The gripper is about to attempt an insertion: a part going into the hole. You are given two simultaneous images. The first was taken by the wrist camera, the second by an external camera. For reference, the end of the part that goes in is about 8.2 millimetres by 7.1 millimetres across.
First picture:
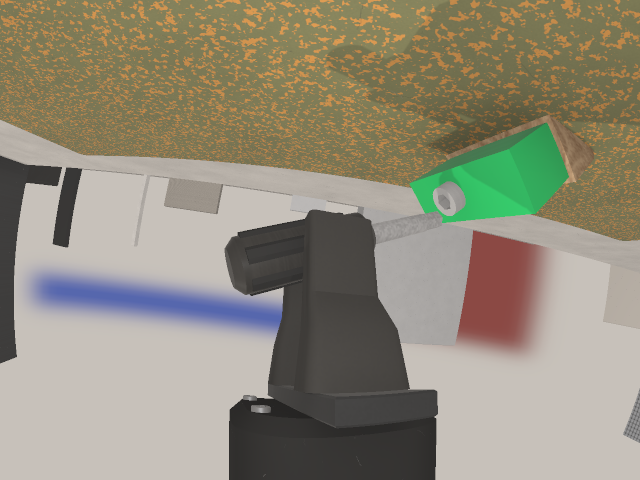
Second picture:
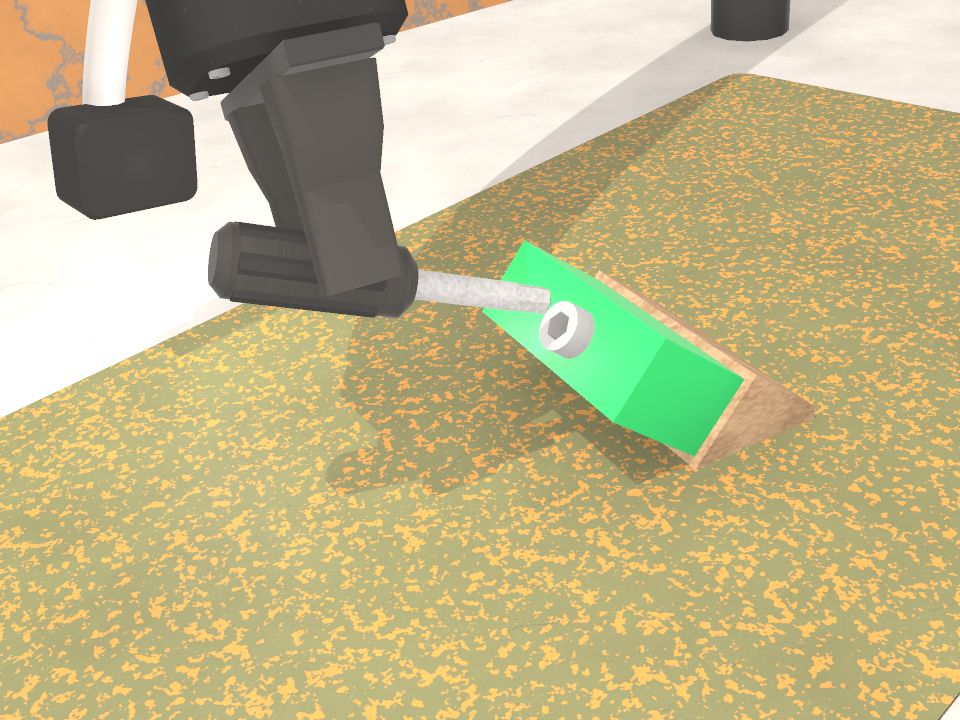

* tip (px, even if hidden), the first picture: (437, 219)
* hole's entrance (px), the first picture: (444, 202)
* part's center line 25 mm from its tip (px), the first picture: (397, 228)
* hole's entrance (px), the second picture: (558, 325)
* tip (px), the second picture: (545, 300)
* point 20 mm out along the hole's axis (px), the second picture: (509, 302)
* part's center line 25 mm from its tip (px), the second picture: (465, 290)
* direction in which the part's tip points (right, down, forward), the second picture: [0.92, 0.10, 0.38]
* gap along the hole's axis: 8.4 mm
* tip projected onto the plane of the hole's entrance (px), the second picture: (565, 310)
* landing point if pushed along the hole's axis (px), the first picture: (449, 210)
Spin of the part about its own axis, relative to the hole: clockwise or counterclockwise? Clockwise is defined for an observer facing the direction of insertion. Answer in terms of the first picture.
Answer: counterclockwise
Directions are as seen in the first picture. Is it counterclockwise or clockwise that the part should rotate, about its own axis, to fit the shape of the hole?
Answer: clockwise
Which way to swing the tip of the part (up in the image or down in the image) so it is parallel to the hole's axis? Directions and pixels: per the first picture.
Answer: up
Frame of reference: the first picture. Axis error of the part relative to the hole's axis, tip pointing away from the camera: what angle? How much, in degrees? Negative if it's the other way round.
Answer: 15
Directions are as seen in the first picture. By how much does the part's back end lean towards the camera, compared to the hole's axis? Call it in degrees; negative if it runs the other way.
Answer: 15
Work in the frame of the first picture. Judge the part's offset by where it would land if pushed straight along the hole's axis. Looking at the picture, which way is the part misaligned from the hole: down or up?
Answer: Down
